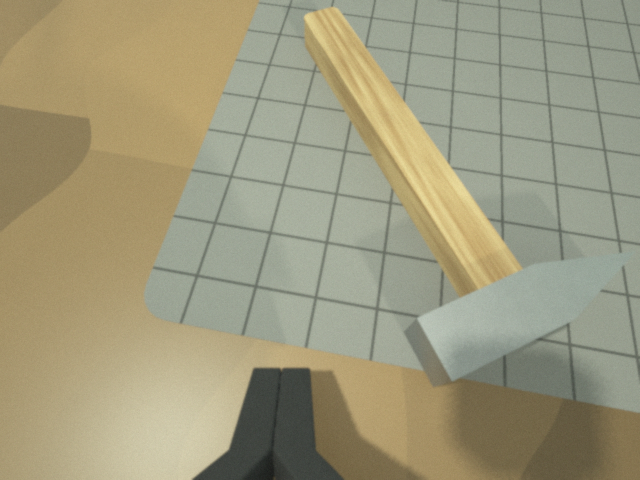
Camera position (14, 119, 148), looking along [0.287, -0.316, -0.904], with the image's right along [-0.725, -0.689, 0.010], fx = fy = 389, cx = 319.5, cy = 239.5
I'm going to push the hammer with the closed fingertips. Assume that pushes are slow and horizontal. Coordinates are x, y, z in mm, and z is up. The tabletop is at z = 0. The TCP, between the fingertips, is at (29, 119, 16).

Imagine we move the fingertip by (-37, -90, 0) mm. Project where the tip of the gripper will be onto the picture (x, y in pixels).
(530, 269)

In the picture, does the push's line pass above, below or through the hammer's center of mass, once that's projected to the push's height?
Through it

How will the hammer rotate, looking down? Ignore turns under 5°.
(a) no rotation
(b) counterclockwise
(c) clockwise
a

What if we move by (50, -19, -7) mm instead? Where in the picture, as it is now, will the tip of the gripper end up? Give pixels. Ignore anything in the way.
(229, 254)

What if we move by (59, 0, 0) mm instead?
(168, 264)

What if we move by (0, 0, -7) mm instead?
(284, 385)

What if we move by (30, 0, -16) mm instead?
(230, 330)

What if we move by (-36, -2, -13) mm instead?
(367, 466)
